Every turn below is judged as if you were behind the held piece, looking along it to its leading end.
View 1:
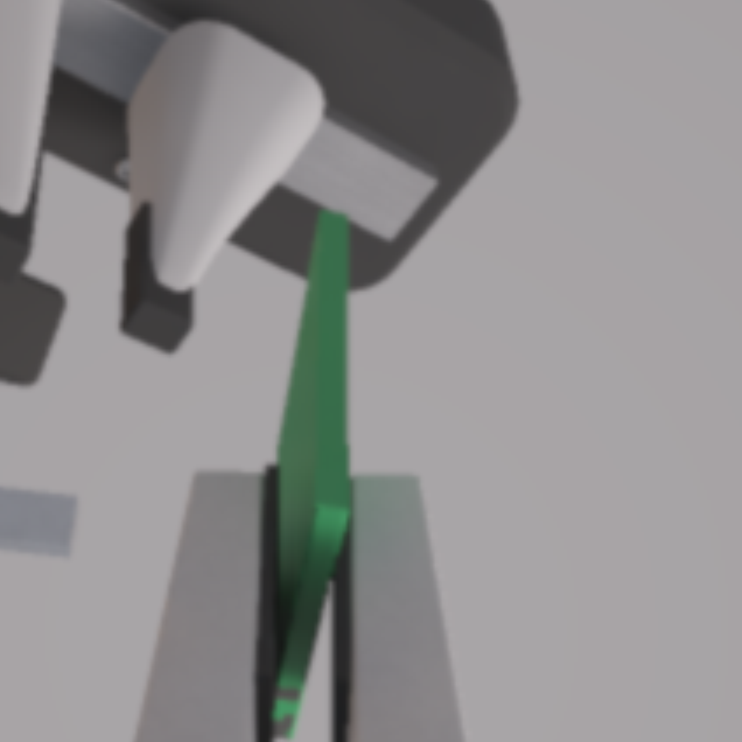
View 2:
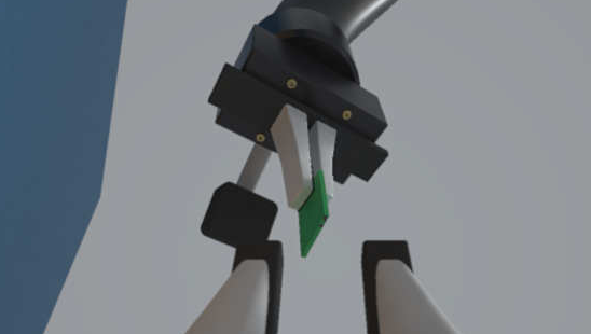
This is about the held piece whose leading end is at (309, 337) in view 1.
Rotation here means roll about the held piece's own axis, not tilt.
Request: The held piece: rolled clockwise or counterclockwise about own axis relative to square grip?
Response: Clockwise
